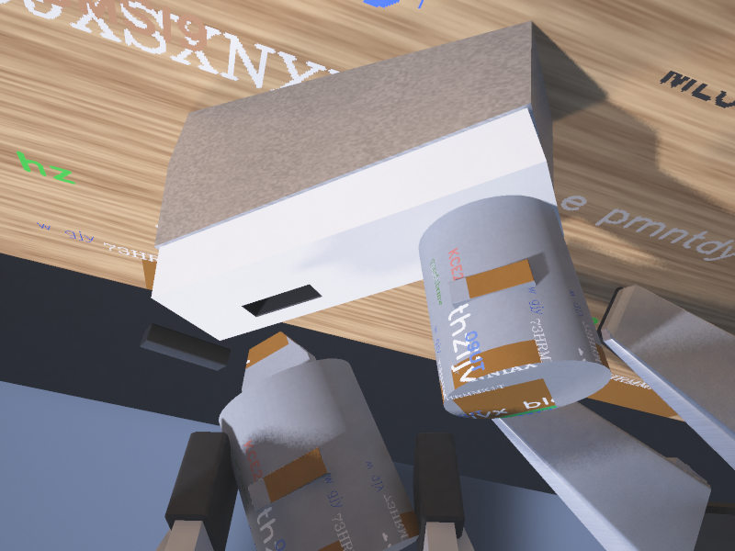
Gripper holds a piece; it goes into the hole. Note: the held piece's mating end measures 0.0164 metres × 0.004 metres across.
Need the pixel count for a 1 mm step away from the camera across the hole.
2.2

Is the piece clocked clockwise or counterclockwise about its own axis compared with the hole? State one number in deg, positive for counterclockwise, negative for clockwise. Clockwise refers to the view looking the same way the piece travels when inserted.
-2

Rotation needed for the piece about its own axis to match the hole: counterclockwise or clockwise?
Counterclockwise

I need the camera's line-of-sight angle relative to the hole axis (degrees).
59°

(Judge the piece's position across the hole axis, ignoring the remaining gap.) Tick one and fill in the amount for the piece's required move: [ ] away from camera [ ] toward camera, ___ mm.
Away from camera, 4.7 mm

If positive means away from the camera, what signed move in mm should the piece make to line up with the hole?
+4.7 mm

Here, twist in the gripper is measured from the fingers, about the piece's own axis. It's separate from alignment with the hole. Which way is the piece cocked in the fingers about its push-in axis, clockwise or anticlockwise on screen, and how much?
anticlockwise, 21°

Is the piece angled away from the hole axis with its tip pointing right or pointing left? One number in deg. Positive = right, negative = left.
-19

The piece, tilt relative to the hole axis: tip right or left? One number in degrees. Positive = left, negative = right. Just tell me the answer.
19

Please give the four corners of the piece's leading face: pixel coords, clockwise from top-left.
(249, 349), (280, 331), (284, 333), (253, 351)

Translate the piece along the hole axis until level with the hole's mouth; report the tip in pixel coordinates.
(268, 290)

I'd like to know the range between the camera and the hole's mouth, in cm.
13.3 cm

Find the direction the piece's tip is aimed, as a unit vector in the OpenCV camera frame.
[-0.39, -0.78, 0.48]

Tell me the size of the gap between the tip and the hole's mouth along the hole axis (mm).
13.3 mm
